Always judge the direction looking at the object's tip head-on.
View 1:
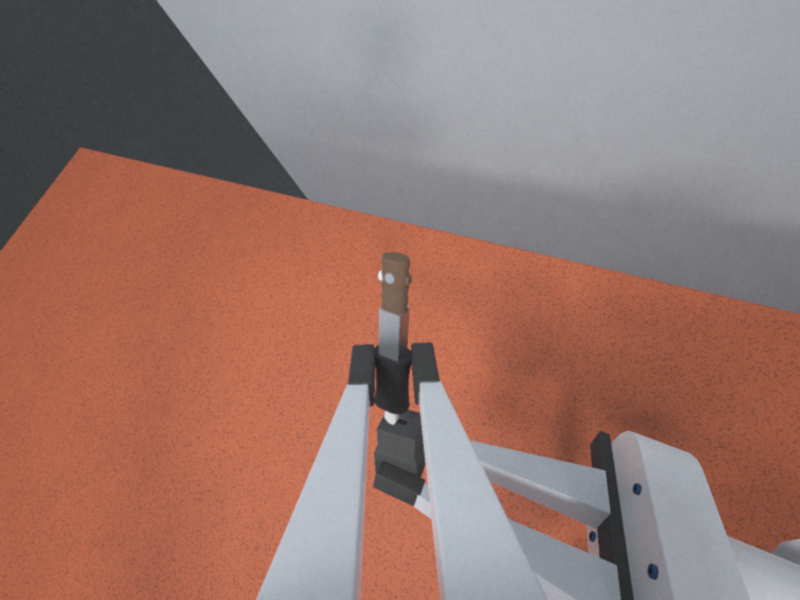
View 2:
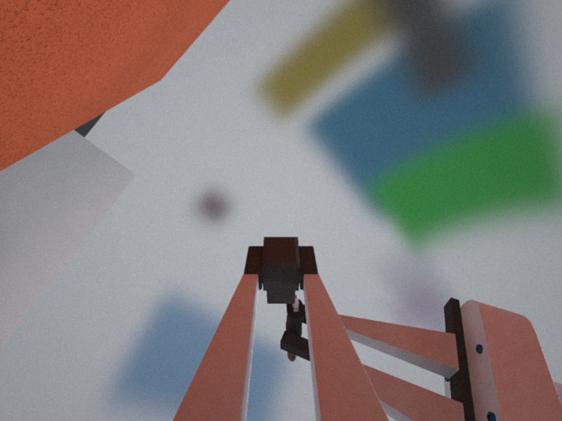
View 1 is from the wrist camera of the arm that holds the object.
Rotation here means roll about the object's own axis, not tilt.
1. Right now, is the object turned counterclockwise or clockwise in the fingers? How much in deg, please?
31° counterclockwise
